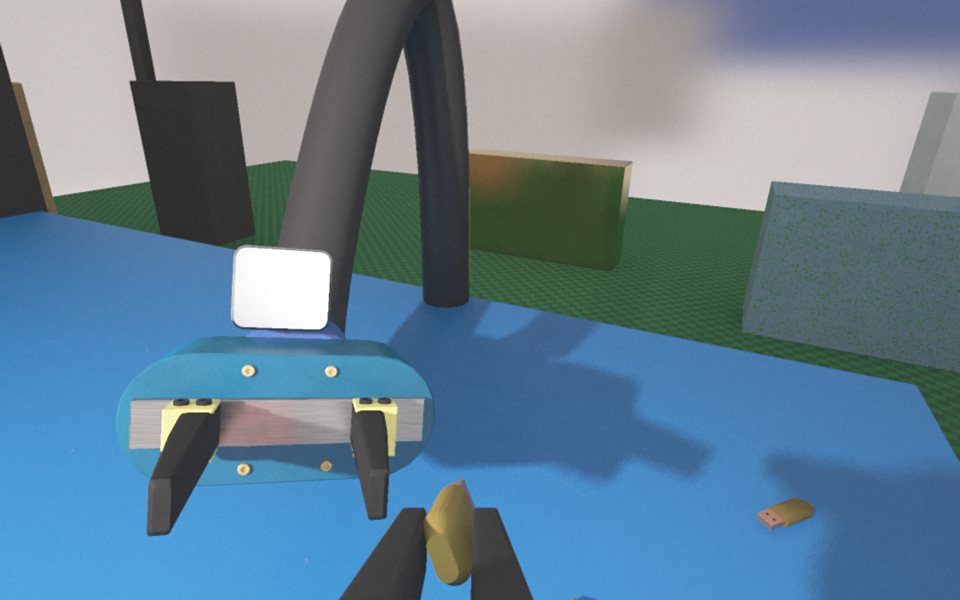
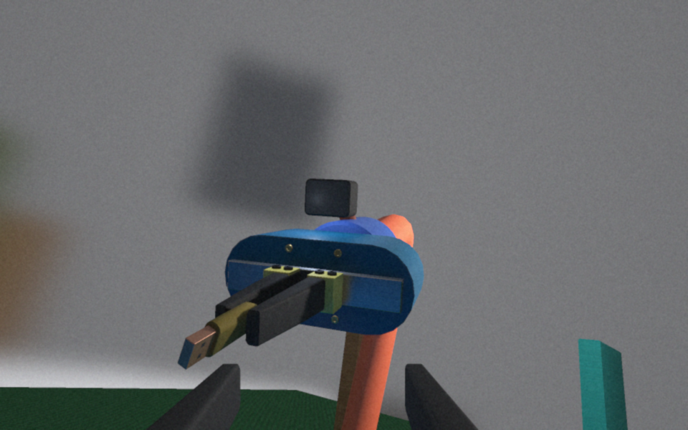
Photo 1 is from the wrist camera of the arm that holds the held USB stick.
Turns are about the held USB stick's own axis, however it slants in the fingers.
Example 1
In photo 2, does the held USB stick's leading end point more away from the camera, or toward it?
Toward
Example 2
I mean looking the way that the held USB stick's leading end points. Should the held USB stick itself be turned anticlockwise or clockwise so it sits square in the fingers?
Clockwise
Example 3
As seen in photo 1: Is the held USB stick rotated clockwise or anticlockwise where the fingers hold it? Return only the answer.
Anticlockwise
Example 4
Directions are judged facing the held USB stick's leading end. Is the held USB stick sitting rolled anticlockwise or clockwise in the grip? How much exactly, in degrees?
Clockwise, 22°
